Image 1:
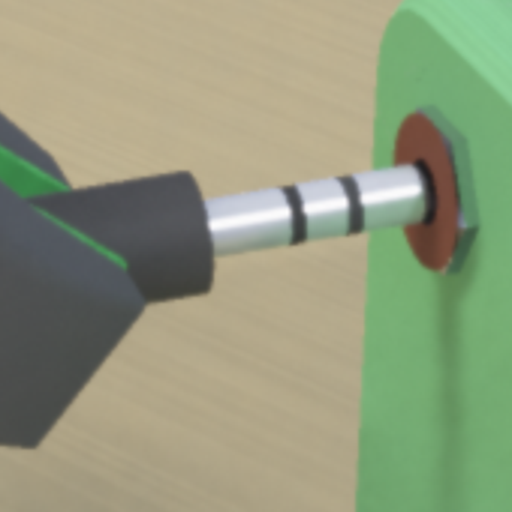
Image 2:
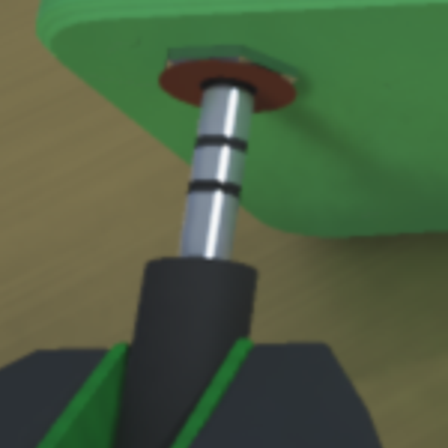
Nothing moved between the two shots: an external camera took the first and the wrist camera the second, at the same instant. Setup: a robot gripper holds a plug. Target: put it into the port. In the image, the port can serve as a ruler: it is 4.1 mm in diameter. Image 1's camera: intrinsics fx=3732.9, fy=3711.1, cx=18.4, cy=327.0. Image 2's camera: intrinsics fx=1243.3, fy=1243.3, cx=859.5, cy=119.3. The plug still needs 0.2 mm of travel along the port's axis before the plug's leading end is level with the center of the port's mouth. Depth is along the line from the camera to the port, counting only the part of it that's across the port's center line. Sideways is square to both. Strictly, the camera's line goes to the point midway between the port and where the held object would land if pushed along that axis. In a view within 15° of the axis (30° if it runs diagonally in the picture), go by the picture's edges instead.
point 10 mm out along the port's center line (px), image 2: [212, 210]
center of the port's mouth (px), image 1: [424, 191]
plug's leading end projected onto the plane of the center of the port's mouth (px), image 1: [425, 192]
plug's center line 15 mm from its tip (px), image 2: [200, 282]
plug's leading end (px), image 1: [422, 192]
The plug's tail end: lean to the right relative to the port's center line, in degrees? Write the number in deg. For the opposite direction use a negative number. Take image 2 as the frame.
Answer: -1
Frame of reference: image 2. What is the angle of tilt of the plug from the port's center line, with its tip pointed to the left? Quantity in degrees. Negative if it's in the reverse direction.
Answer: -1
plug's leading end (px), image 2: [230, 90]
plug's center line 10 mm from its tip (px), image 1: [260, 220]
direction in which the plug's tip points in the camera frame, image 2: [-0.03, -0.94, 0.35]
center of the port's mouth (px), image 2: [228, 87]
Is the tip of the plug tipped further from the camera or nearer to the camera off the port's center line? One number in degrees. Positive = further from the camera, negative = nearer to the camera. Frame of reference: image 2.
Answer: -4
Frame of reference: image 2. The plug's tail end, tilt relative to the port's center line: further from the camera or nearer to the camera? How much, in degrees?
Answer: 4° further
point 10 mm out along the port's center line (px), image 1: [265, 214]
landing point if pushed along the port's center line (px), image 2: [230, 87]
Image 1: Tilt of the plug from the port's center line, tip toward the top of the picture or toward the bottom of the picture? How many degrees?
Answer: 2° up
